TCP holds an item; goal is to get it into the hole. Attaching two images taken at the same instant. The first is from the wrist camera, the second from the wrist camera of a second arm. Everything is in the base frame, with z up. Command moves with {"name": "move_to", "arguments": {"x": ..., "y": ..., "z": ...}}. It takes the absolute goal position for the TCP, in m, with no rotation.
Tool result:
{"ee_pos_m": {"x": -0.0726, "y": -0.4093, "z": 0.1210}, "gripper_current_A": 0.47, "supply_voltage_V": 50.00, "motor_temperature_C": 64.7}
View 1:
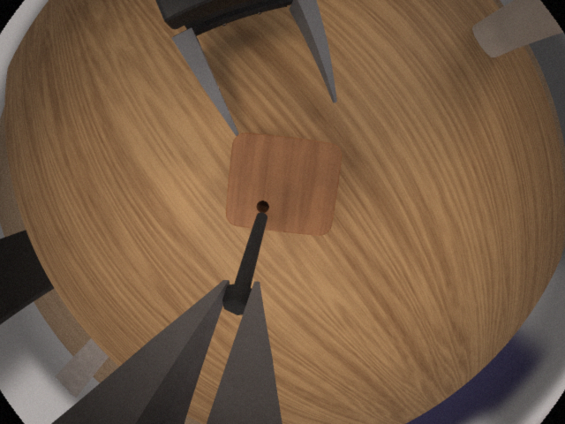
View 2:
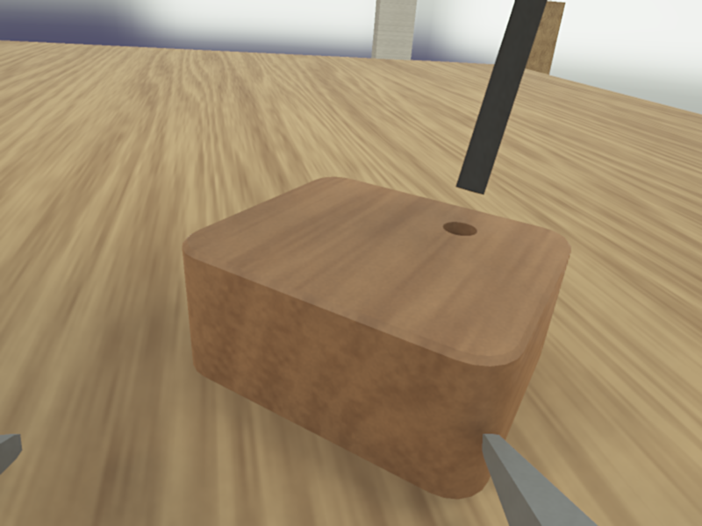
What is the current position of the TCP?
{"x": -0.0726, "y": -0.4093, "z": 0.1210}

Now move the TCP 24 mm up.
{"name": "move_to", "arguments": {"x": -0.0726, "y": -0.4093, "z": 0.1450}}
